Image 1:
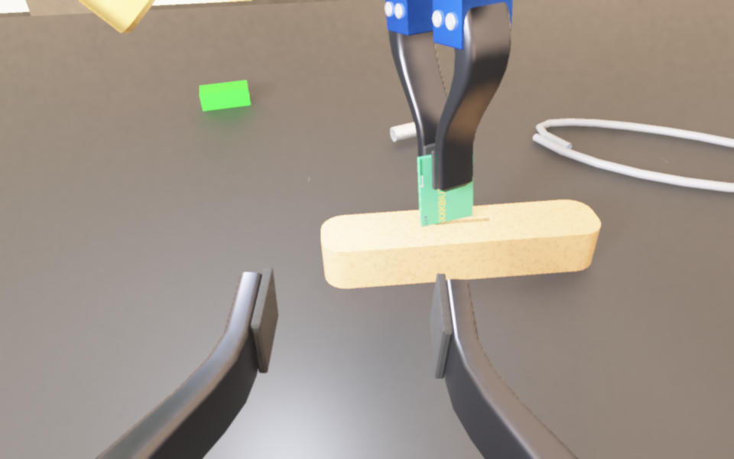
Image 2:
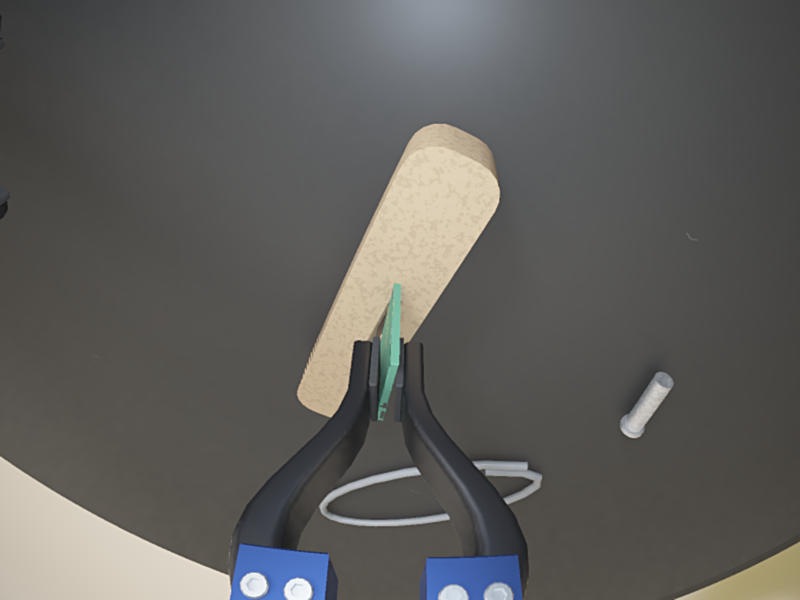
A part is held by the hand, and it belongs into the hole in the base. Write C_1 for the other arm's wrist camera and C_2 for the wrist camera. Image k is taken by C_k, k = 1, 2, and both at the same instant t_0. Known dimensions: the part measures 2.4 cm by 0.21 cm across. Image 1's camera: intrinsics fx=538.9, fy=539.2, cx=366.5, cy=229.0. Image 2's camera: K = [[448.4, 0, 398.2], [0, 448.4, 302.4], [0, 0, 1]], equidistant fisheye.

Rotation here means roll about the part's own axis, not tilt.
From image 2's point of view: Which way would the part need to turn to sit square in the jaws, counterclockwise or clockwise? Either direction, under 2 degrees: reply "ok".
Counterclockwise
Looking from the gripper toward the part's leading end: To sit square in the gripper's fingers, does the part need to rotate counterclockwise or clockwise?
Counterclockwise
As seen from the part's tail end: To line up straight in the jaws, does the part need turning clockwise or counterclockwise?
Counterclockwise
